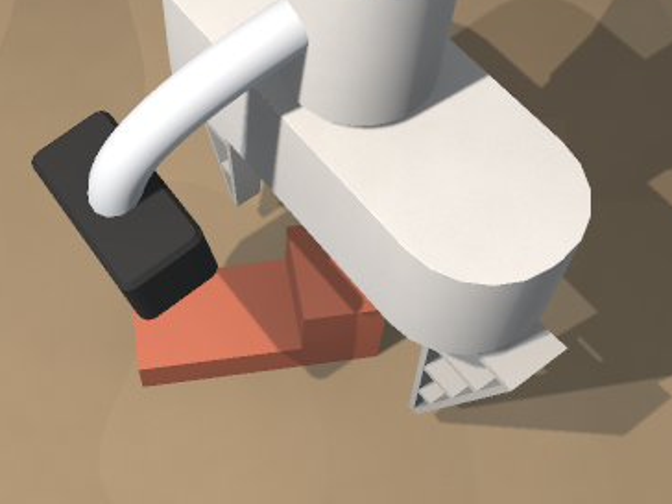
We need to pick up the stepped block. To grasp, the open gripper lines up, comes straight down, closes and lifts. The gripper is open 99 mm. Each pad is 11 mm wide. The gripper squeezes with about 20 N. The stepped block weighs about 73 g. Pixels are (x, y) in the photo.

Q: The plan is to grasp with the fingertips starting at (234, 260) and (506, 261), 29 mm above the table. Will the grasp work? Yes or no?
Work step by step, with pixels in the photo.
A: Way in: clear.
The fingers overlap it by 12 mm from their tips.
Width at the pads: 28 mm
Once gripped, the pads press on it head-on.
Weight: about 73 g
Center of mass: (278, 306), 22 mm horizontally from the middle of where it's gripped
The pads can hold that.
Answer: Yes
